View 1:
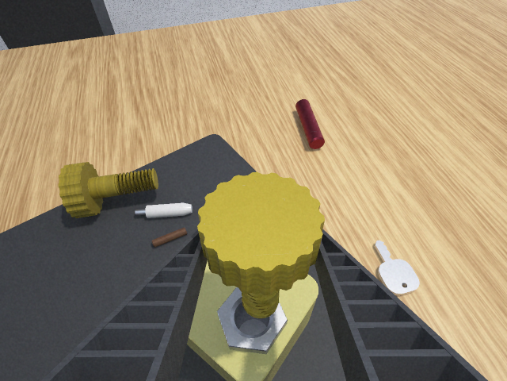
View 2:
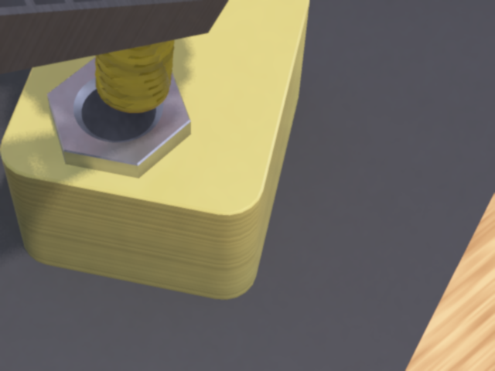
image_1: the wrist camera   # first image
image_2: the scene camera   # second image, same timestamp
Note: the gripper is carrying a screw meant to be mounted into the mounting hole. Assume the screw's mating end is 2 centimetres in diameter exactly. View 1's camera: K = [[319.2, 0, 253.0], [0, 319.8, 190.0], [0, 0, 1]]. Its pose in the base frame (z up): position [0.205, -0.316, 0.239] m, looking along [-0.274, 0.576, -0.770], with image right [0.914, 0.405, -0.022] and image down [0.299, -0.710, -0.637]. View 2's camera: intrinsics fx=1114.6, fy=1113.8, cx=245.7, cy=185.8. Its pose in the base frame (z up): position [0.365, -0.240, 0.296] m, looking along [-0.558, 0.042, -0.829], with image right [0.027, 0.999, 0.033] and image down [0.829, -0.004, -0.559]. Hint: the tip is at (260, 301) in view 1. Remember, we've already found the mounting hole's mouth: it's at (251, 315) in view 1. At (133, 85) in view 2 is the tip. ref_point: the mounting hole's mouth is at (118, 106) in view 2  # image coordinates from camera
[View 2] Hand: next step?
Swing the screw's upper end 5° left, pivoting on its tip. Move the screw 4 mm left and 4 mm to the far side. Then guide it straight in.
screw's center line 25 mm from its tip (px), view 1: (260, 278)
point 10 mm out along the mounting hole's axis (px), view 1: (251, 309)
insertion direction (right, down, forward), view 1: [0.02, 0.64, 0.77]
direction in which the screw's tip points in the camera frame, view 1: [0.01, 0.70, 0.71]
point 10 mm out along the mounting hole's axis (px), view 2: (116, 83)
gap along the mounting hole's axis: 13 mm
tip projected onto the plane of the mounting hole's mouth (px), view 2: (135, 116)
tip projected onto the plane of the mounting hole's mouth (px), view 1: (260, 309)
